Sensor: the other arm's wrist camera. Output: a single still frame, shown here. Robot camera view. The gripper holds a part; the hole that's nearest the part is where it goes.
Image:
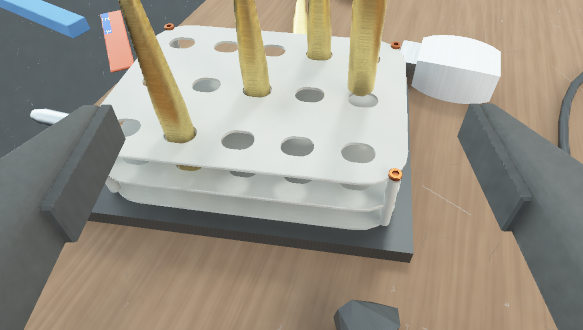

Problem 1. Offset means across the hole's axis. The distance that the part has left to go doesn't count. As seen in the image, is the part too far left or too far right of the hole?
Too far left
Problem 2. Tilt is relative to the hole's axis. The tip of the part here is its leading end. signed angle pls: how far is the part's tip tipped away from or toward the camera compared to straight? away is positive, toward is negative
+11°
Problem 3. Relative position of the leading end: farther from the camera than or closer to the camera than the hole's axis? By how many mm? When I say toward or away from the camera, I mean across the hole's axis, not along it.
4.8 mm farther
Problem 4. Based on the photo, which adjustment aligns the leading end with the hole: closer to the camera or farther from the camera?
closer
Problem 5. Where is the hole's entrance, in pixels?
(363, 99)
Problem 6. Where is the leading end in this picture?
(360, 91)
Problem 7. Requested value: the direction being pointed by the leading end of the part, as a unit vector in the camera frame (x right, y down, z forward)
[0.02, 0.54, 0.84]
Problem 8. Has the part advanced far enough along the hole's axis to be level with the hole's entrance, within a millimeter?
yes
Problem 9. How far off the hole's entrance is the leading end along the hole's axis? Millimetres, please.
0.7 mm
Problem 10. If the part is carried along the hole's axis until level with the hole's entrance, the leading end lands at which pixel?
(360, 92)
